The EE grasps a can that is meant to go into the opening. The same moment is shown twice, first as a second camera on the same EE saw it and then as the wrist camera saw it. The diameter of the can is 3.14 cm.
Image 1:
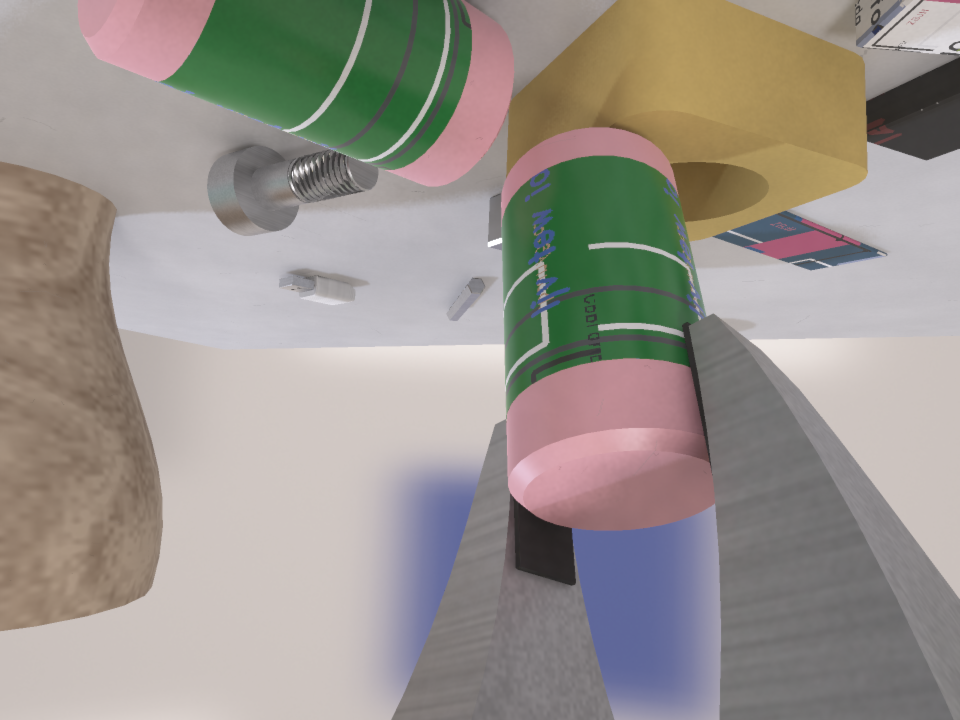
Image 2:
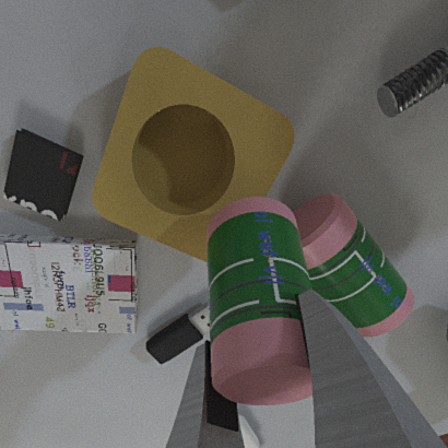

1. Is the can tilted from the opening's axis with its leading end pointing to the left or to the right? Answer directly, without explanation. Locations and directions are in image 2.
right
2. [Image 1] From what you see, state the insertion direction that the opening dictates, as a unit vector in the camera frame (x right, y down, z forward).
[0.04, -0.99, 0.13]
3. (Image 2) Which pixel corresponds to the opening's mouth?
[183, 163]
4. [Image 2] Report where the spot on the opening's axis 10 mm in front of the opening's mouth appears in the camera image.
[184, 167]
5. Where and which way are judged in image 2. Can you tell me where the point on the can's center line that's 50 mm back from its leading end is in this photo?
[267, 354]
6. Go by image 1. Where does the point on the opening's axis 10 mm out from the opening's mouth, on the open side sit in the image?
[679, 240]
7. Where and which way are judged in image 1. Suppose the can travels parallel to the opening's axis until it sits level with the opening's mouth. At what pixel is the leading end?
[586, 149]
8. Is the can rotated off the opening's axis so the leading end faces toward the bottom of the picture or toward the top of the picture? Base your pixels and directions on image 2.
up
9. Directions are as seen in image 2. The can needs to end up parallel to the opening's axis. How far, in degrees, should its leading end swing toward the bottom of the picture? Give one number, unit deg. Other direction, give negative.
27
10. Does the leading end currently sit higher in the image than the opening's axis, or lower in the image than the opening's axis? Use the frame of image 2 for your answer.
lower
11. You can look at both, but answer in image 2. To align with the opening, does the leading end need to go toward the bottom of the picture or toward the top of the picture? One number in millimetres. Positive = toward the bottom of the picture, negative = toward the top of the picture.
-21.0
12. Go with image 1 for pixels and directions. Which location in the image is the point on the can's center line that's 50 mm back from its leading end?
[615, 431]
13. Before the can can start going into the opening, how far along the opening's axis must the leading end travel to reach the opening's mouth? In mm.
8.0 mm
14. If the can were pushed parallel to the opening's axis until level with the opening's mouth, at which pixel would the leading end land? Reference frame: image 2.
[246, 223]
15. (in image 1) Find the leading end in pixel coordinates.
[585, 191]
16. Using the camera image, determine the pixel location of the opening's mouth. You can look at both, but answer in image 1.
[679, 195]
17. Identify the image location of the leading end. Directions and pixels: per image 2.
[250, 229]
